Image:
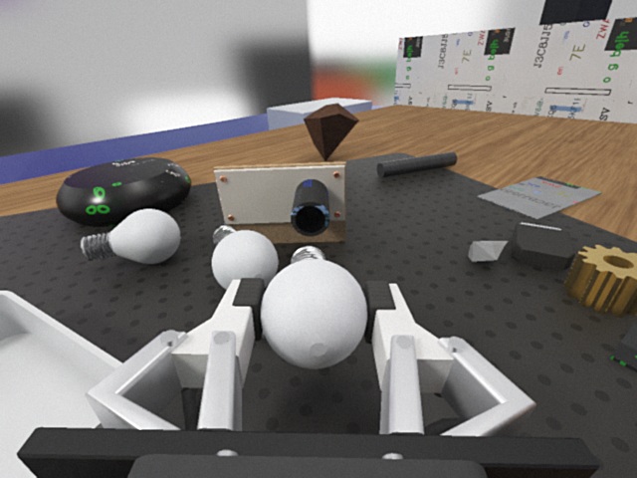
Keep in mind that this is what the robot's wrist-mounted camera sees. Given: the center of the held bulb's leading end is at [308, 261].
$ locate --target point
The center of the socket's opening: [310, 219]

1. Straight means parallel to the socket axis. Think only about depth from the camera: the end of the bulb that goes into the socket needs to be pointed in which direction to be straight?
Toward the camera
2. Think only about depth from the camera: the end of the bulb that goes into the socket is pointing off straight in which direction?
Away from the camera
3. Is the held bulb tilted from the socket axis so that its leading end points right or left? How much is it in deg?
left, 5°
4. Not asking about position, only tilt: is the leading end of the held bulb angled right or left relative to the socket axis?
left
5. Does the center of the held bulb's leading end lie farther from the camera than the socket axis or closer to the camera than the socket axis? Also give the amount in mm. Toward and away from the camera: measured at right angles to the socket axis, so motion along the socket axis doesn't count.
farther, 1 mm
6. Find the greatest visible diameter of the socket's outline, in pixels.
31 px
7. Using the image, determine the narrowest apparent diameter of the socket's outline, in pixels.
27 px
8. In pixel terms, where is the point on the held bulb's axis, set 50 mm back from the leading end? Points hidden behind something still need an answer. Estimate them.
[316, 332]
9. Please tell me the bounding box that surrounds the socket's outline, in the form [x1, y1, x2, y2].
[294, 205, 325, 233]
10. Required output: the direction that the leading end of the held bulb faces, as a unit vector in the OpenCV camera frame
[-0.08, -0.40, 0.91]
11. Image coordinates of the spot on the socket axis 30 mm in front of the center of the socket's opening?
[308, 246]
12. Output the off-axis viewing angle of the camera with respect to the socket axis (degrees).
27°
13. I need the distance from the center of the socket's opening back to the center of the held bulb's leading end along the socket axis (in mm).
43 mm
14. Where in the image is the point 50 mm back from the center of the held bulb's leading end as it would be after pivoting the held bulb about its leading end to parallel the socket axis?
[303, 345]
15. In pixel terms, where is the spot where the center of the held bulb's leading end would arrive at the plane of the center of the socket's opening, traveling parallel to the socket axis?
[310, 221]
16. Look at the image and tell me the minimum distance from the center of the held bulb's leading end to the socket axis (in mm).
1 mm
